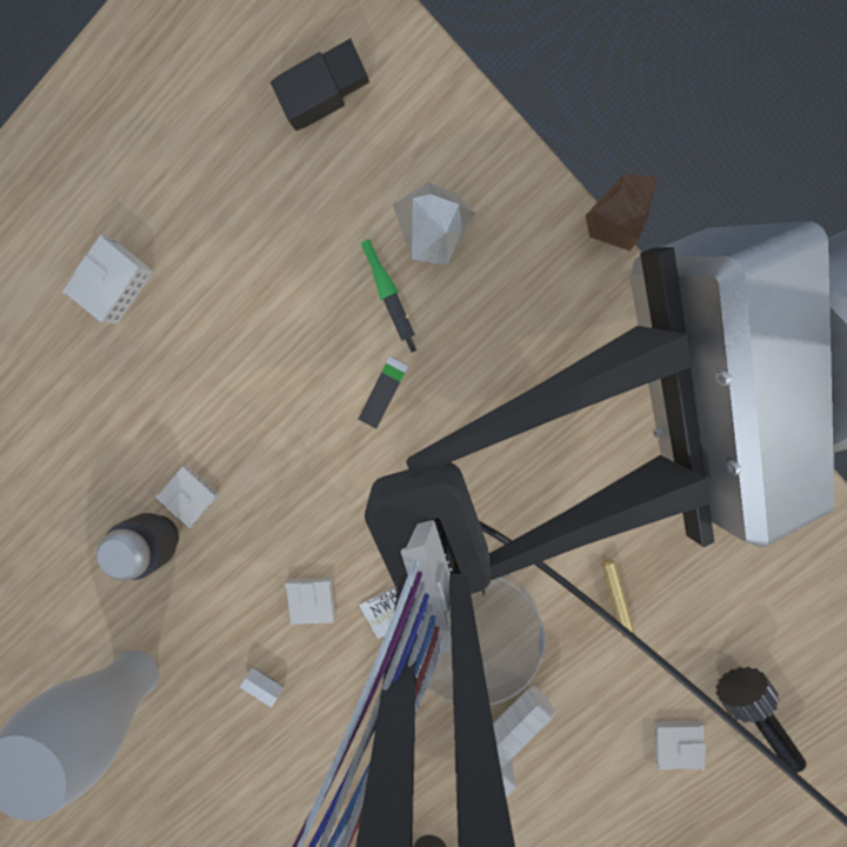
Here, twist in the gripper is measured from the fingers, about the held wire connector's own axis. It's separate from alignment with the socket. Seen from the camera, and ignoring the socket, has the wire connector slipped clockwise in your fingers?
No
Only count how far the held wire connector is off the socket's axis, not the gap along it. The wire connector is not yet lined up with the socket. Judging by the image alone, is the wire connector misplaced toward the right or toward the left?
Toward the left
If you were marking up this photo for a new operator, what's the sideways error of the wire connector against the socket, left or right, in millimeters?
Left, 1.7 mm
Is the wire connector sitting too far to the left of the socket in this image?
Yes
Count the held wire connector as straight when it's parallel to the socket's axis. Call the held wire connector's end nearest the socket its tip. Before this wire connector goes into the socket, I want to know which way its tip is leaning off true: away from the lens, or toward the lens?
Away from the lens
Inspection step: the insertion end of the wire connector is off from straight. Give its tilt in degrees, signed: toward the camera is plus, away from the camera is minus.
-19°
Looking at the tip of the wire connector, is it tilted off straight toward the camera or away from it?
Away
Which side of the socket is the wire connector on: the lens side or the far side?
the lens side
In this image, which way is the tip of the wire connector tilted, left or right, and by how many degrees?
Right, 5 degrees
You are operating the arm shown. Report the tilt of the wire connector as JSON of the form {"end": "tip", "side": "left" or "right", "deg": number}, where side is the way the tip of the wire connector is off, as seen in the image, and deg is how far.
{"end": "tip", "side": "right", "deg": 5}
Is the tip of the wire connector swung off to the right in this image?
Yes.
